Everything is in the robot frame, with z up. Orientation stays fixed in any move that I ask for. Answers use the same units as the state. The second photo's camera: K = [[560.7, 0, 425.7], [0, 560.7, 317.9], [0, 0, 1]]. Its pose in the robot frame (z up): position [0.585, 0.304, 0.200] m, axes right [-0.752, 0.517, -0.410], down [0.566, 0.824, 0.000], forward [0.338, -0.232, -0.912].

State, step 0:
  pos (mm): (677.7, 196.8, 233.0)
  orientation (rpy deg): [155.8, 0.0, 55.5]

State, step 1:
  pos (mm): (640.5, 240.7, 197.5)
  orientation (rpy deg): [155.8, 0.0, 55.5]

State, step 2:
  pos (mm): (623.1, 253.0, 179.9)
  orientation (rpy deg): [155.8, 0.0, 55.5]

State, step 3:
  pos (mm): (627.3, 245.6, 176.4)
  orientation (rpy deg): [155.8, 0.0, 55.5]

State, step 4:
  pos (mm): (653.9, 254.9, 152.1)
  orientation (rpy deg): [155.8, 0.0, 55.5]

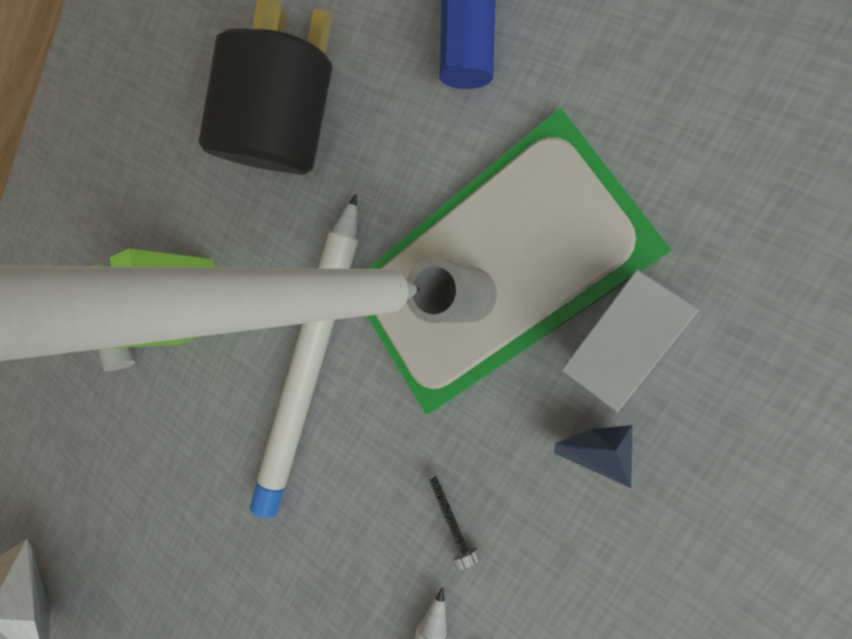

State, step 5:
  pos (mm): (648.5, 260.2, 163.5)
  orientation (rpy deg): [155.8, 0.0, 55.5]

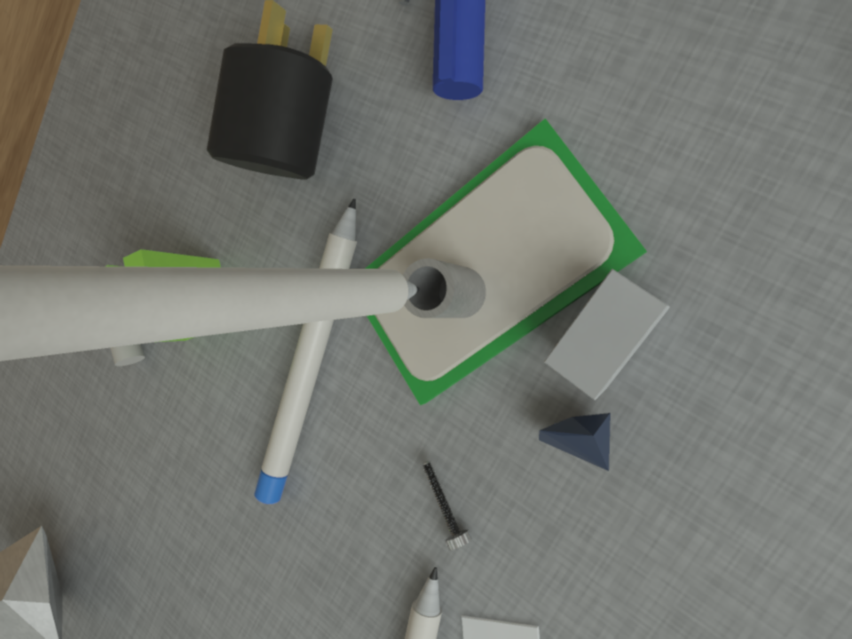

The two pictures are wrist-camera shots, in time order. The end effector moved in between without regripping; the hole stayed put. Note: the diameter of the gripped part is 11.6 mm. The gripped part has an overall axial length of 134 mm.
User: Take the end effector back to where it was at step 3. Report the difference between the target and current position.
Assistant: (-21.2, -14.6, 12.9)
